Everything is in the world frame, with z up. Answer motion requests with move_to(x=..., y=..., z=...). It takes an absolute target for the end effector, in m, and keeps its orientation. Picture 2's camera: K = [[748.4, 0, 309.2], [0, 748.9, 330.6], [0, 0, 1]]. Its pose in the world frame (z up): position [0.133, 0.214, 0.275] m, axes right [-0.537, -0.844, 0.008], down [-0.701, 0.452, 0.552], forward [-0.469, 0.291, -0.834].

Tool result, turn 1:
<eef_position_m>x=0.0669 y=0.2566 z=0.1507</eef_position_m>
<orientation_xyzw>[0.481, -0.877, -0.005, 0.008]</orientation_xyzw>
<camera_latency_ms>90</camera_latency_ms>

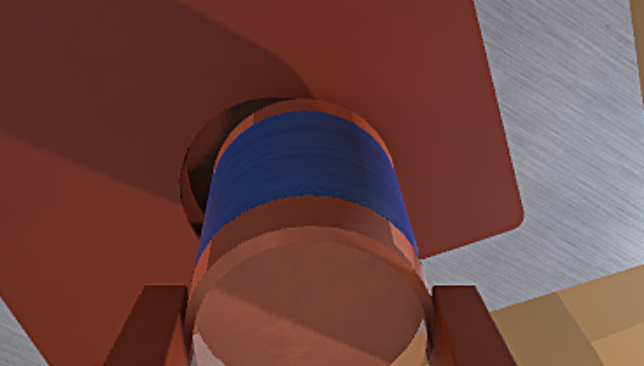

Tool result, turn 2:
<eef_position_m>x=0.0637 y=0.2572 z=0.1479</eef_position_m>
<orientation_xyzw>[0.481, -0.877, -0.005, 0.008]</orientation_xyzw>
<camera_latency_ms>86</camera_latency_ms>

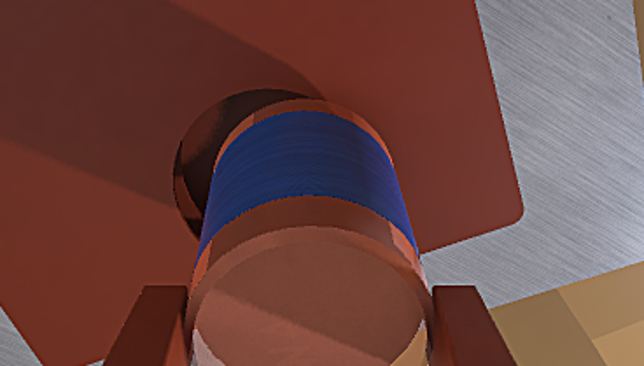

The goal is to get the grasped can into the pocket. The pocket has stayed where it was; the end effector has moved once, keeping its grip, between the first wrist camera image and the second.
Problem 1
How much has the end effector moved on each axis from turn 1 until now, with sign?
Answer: x=-0.0032 y=0.0006 z=-0.0028

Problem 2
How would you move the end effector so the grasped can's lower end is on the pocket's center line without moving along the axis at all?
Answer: move_to(x=0.0658, y=0.2667, z=0.1479)

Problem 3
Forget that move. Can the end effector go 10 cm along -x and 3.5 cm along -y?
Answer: move_to(x=-0.0363, y=0.2222, z=0.1479)
